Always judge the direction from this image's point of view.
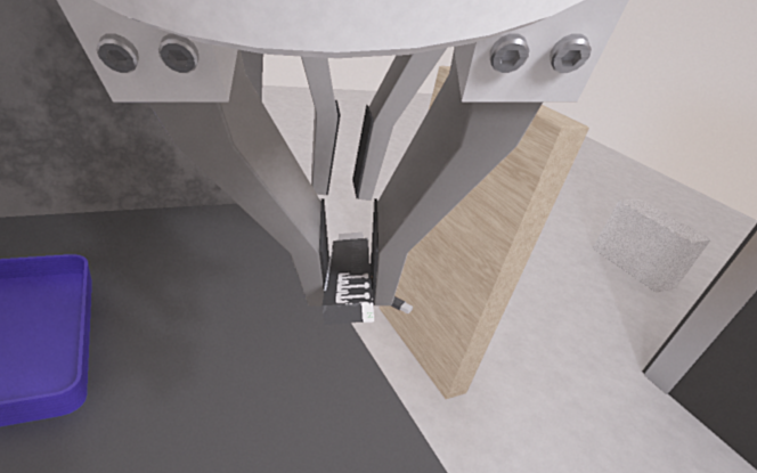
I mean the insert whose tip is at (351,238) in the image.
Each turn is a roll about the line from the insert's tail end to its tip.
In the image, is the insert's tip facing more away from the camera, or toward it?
away
